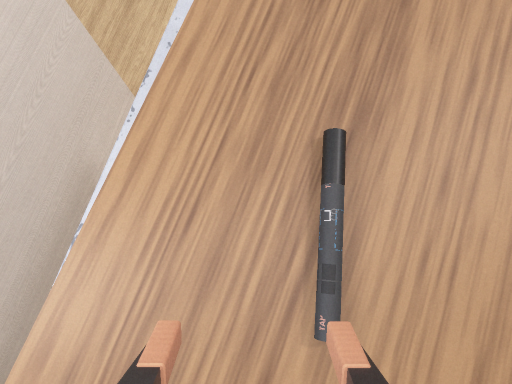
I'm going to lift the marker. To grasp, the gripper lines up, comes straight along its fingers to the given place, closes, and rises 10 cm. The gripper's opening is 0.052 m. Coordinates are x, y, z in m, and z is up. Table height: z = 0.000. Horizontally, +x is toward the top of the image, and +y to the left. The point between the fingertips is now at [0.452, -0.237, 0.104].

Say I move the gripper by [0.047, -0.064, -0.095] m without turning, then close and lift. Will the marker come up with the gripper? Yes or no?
Yes

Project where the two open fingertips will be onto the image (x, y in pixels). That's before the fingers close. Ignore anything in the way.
[310, 229] and [386, 229]

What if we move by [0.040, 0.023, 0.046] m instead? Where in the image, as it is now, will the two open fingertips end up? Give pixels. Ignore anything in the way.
[54, 198] and [265, 200]

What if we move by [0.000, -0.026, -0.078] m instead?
[254, 304] and [341, 305]

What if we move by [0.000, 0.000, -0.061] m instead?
[206, 308] and [302, 309]

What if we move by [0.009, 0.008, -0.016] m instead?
[172, 301] and [298, 302]

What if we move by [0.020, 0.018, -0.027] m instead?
[158, 272] and [272, 272]

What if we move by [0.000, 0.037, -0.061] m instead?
[137, 308] and [234, 309]
